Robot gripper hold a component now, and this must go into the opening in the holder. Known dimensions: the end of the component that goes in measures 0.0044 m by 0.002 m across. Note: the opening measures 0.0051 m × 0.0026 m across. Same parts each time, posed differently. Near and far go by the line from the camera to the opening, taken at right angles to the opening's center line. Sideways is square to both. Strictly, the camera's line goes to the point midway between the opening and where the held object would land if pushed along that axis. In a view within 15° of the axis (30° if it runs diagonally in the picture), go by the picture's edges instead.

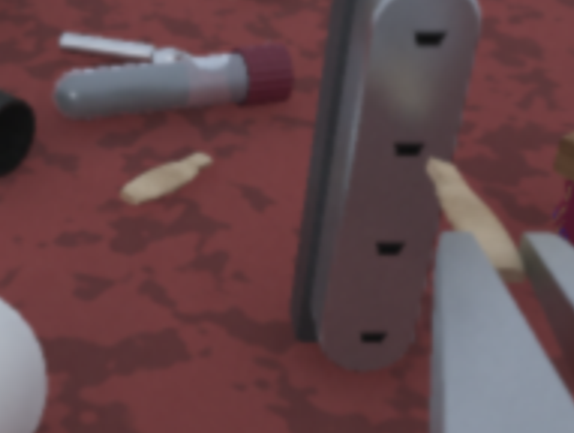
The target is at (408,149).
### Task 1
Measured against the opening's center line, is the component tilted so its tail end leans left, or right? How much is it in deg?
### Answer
Right, 5 degrees
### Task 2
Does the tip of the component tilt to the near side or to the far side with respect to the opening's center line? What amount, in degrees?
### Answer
Near side, 7 degrees
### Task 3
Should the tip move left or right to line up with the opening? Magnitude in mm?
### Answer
Left, 3 mm
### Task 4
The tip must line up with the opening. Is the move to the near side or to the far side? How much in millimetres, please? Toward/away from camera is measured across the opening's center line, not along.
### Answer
0 mm
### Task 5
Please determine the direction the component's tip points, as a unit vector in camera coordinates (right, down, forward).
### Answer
[-0.11, -0.57, 0.81]

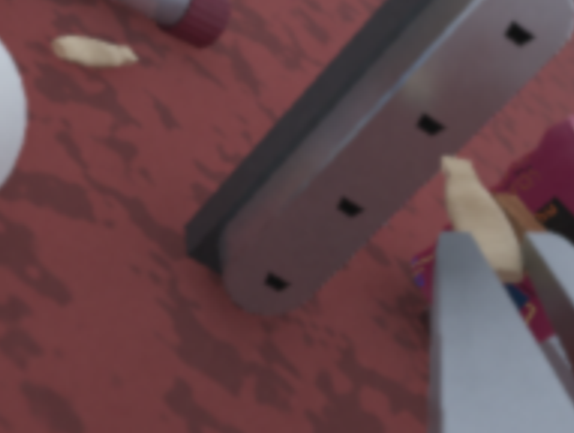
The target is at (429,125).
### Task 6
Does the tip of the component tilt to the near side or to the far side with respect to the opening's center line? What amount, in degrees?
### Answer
Near side, 3 degrees
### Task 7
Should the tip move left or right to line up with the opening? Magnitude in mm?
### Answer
Left, 1 mm
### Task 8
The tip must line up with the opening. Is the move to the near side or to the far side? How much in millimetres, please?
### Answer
Near side, 1 mm
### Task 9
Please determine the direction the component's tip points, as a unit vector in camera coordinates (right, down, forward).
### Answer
[0.01, -0.59, 0.81]

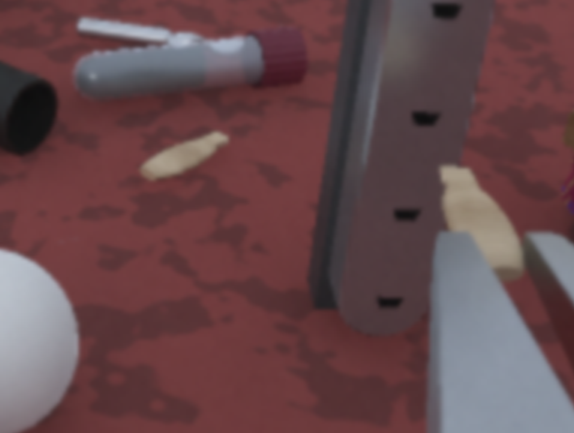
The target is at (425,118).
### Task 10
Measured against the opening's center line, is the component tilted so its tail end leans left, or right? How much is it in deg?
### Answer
0 degrees
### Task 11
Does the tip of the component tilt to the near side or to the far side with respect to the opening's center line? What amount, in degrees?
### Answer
0 degrees
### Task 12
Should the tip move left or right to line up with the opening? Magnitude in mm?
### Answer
0 mm
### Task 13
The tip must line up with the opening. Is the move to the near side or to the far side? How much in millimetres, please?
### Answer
0 mm
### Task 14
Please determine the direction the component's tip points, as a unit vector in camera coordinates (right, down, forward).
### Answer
[0.02, -0.52, 0.85]

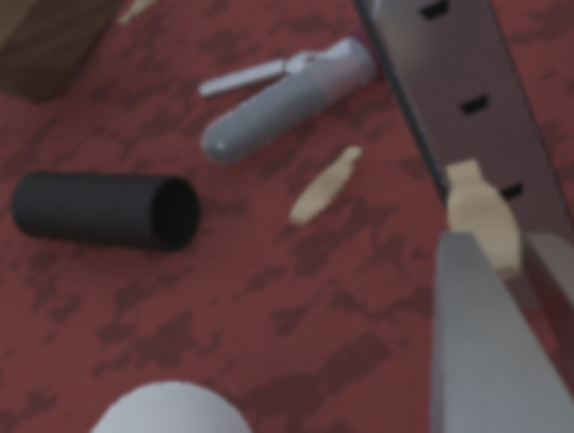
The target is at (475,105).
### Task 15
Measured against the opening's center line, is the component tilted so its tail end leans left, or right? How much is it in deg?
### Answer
Left, 4 degrees
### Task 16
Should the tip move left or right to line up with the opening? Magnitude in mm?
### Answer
Right, 6 mm
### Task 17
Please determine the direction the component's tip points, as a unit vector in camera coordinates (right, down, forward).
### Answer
[0.09, -0.55, 0.83]

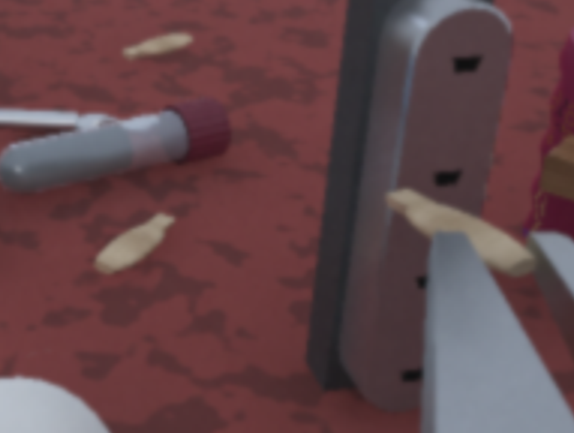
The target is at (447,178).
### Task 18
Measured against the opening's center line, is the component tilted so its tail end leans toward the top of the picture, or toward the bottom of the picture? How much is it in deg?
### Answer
Up, 13 degrees
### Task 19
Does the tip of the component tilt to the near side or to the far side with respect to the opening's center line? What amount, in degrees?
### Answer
Near side, 6 degrees
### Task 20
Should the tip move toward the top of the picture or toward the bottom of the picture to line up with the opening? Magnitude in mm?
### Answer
Up, 7 mm
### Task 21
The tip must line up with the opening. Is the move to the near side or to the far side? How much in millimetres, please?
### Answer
Far side, 8 mm
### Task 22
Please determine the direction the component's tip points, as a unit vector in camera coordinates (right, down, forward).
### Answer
[-0.41, -0.34, 0.84]

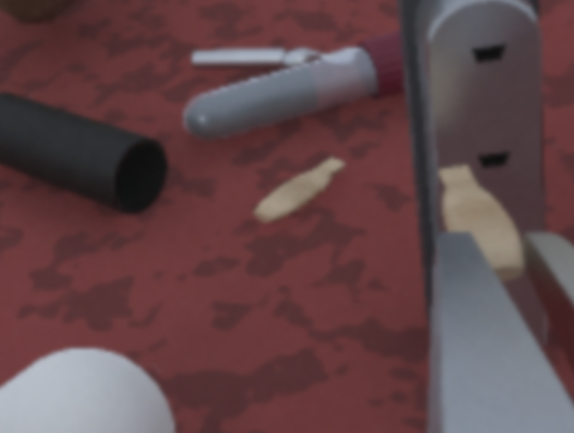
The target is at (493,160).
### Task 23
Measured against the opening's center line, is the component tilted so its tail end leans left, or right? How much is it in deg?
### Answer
Right, 6 degrees
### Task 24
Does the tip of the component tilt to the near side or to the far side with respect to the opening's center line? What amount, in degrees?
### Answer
0 degrees
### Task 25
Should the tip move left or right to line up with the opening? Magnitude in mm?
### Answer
Right, 6 mm
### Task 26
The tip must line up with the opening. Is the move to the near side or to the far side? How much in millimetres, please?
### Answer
Far side, 5 mm
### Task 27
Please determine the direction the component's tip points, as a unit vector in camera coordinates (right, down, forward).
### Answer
[0.02, -0.52, 0.85]

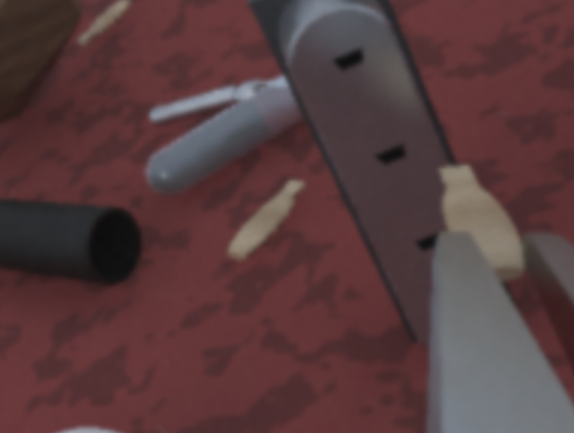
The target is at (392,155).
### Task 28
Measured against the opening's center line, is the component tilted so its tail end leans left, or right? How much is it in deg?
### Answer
0 degrees
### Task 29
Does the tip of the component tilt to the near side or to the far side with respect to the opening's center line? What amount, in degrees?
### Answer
0 degrees
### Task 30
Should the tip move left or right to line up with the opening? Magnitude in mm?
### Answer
Left, 7 mm
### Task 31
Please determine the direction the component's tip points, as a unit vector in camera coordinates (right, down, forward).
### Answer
[0.03, -0.53, 0.85]

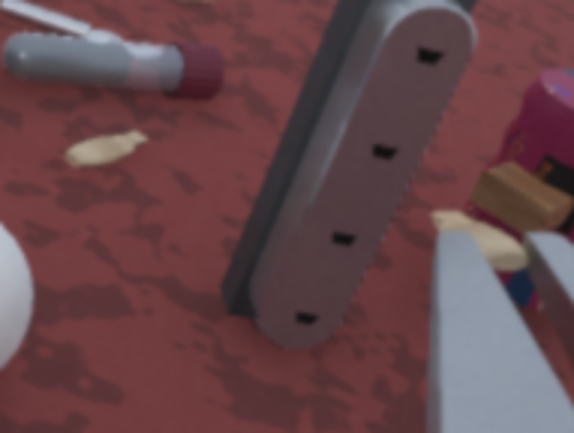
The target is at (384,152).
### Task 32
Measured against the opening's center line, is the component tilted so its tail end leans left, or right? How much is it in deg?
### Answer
Right, 9 degrees
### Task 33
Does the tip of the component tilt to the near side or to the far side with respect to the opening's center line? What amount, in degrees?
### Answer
Far side, 19 degrees
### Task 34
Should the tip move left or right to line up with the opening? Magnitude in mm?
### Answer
Left, 3 mm
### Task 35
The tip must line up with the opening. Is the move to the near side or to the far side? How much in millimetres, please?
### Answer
Far side, 3 mm
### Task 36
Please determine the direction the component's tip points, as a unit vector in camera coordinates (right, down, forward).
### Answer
[0.00, -0.18, 0.98]
